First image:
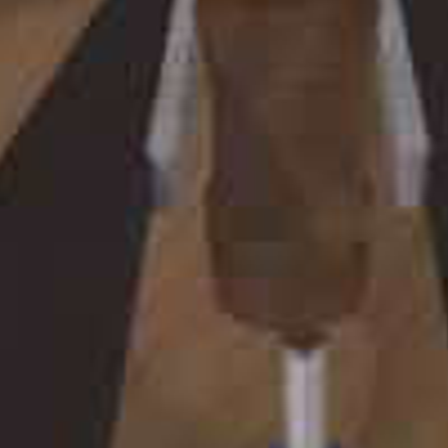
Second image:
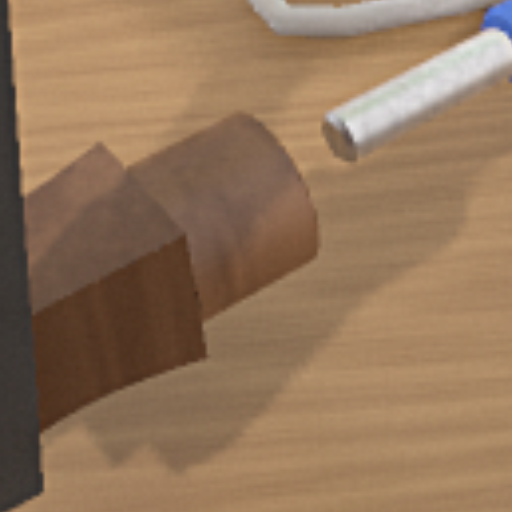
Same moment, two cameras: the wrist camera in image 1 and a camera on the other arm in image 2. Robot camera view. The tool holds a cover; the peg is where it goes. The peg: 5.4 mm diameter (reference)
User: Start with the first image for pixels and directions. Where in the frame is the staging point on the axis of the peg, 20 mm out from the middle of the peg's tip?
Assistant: (304, 193)
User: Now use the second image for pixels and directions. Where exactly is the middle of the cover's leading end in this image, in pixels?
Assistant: (273, 186)
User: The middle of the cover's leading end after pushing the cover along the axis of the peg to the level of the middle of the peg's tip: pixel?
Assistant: (344, 149)
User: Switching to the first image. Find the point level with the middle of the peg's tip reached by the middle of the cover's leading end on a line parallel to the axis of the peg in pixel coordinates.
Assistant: (289, 338)
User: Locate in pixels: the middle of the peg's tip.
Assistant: (304, 338)
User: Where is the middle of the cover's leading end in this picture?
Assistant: (289, 285)
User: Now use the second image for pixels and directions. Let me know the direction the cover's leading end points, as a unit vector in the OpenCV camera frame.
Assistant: [0.80, -0.39, 0.47]
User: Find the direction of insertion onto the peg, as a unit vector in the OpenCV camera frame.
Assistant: [0.79, -0.39, 0.46]
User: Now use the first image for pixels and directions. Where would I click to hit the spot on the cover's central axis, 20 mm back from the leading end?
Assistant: (287, 128)
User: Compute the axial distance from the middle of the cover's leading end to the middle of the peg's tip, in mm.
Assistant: 7.8
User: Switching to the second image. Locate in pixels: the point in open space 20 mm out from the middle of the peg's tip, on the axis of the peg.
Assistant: (147, 239)
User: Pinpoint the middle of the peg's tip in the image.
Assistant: (334, 140)
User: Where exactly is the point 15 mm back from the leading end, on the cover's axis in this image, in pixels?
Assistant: (127, 263)
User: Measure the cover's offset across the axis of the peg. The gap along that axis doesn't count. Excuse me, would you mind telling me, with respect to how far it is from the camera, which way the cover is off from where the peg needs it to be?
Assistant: Too near the camera
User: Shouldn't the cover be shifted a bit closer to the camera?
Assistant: No
